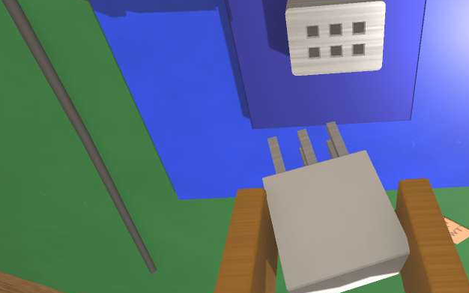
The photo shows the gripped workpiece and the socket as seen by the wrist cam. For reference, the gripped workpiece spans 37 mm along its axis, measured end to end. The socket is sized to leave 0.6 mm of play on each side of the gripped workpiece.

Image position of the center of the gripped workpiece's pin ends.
(302, 140)
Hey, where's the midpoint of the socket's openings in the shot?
(335, 41)
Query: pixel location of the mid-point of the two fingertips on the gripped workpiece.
(332, 212)
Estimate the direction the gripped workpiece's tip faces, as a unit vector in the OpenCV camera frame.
[-0.26, -0.75, 0.61]
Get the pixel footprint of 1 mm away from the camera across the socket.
2.7
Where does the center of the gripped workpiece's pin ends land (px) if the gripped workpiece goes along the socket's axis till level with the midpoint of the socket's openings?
(304, 70)
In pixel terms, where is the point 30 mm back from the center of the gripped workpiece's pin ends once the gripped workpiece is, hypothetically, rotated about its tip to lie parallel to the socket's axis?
(300, 235)
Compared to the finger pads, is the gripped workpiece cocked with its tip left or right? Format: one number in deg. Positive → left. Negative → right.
15
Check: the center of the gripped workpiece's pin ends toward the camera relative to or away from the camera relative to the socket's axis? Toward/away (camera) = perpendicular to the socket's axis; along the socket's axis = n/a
Away
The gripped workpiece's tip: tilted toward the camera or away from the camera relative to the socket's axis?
Toward
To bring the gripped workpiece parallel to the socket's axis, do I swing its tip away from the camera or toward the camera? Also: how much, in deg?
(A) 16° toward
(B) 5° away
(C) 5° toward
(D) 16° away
D
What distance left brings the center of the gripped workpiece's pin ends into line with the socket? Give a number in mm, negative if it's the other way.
-12.1
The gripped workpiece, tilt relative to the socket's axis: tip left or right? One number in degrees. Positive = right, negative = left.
-15
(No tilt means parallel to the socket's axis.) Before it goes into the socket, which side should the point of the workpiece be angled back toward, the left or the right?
It should be angled back toward the right.
